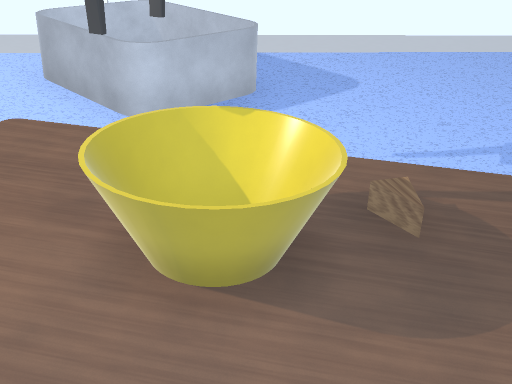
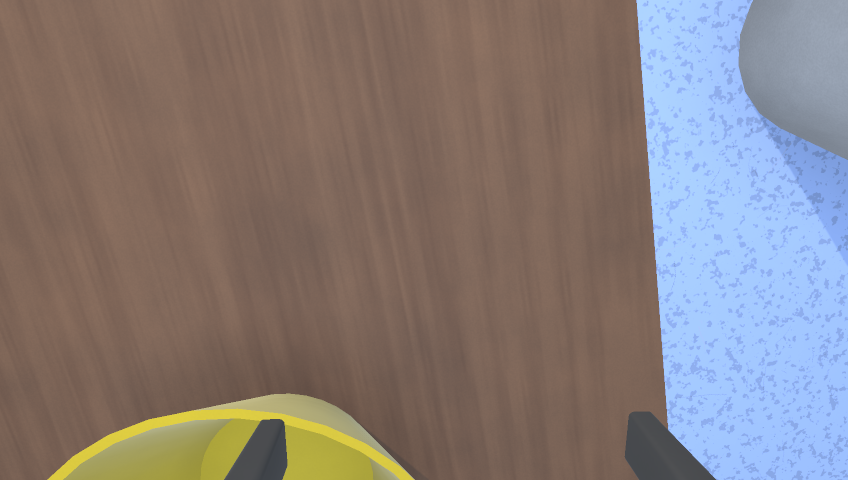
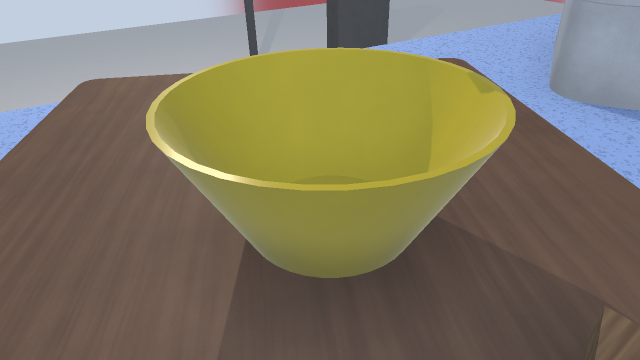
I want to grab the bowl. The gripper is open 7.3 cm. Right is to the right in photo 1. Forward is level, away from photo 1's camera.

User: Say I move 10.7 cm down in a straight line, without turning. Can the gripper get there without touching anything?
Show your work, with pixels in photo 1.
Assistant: Path of the gripper's tip: (129, 24) to (138, 155)
Height above the table: 12.8 cm to 2.1 cm
Nothing is in the way.
Answer: Yes.
